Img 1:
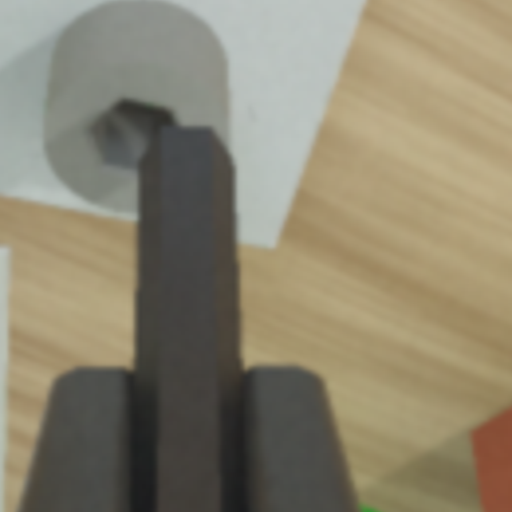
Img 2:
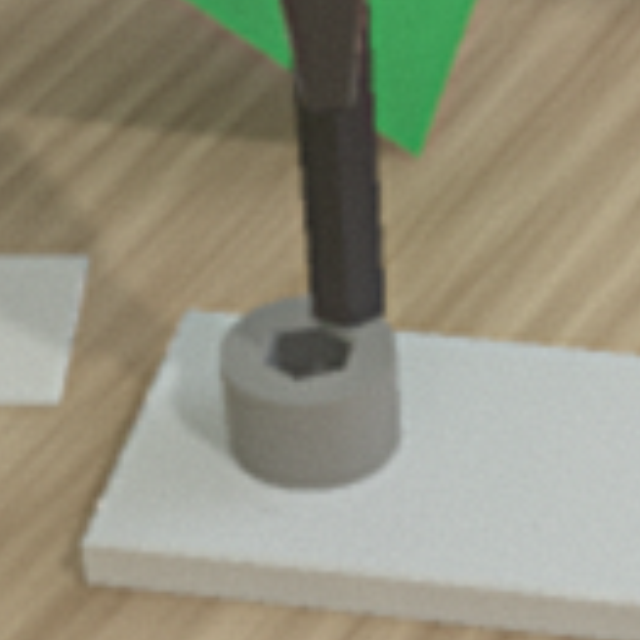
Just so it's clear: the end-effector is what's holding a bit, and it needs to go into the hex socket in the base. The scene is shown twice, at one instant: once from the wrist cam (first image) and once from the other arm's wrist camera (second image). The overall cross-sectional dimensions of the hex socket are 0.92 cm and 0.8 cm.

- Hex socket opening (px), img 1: (136, 140)
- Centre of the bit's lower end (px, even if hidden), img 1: (186, 156)
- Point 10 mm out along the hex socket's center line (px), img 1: (134, 206)
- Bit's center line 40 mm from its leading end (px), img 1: (188, 485)
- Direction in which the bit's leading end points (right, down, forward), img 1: [-0.01, -0.59, 0.81]
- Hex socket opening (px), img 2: (307, 349)
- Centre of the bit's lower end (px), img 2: (348, 307)
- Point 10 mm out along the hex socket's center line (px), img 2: (300, 268)
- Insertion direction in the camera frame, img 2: [-0.01, 0.75, 0.66]
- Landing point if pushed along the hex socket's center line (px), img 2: (353, 375)
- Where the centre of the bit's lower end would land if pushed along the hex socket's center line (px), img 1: (186, 101)
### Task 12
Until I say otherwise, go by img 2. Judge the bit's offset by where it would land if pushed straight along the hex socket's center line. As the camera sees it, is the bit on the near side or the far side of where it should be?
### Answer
the near side
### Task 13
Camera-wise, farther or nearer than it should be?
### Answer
Nearer
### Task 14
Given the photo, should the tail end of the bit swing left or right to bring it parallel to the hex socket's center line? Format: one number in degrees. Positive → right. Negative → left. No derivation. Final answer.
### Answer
0
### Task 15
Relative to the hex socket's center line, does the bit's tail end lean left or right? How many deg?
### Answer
0°
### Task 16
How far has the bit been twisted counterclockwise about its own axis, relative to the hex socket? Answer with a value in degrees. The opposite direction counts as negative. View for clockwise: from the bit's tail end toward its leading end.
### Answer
15
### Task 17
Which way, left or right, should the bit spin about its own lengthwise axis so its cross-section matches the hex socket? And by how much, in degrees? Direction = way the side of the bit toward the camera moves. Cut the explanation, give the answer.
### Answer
Left, 15°
